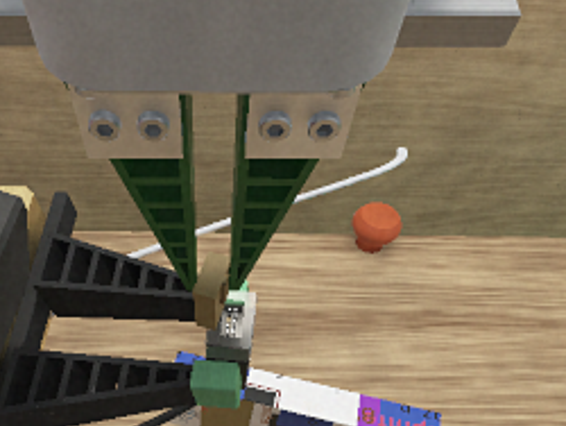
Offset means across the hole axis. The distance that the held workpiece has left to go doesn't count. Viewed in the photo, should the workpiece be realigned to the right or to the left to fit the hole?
Right
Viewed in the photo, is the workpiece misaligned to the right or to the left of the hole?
Left
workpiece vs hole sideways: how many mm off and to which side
6.5 mm, left
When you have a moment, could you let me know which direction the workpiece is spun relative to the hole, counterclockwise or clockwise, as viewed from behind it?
Clockwise
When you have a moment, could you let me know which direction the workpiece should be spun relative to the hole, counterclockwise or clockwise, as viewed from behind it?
Counterclockwise
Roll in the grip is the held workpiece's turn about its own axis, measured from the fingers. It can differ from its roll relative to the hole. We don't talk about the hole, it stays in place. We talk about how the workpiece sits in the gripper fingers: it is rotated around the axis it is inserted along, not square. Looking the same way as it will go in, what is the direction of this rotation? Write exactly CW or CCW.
CW
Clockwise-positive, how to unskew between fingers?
-18°
